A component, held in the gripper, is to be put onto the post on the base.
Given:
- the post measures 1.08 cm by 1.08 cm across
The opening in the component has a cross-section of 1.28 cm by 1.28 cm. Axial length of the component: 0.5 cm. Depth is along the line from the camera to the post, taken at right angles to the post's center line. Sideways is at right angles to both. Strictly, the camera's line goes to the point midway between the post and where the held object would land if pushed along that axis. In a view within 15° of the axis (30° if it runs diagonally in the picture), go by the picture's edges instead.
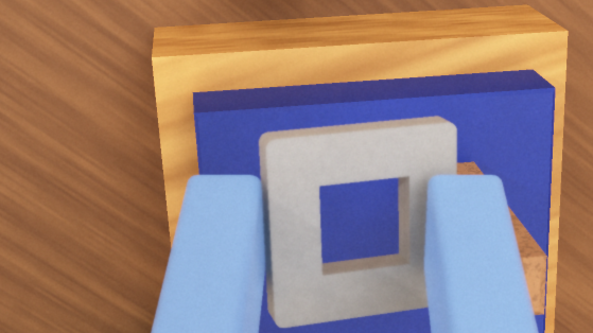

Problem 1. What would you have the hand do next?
Swing the component's back end 10° left, pivoting on its leading end. Move the component 16 mm right and 32 mm away from the camera. Then slide it straight on.
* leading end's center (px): (355, 216)
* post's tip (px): (516, 291)
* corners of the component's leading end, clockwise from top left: (257, 132), (444, 114), (444, 292), (267, 316)
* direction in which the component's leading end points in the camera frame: [-0.29, -0.30, 0.91]
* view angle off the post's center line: 31°
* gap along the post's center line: 16 mm
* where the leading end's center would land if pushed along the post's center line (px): (340, 178)
